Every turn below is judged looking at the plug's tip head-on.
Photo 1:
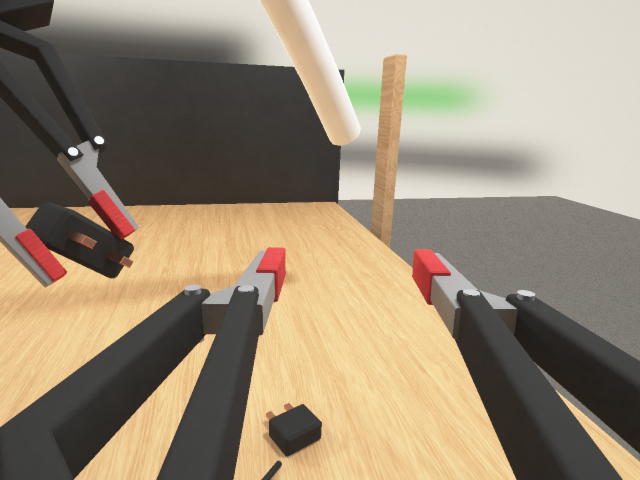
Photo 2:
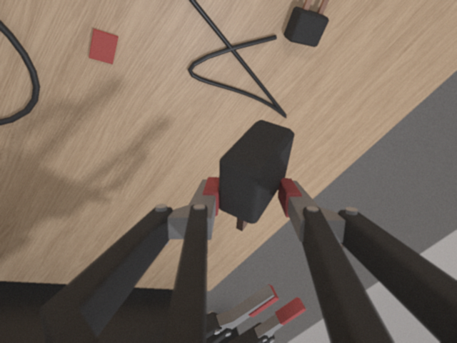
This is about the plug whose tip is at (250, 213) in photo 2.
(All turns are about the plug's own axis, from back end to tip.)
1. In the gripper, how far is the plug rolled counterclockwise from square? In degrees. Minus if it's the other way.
28
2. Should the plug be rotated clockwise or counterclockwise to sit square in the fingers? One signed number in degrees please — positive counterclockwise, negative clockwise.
-28
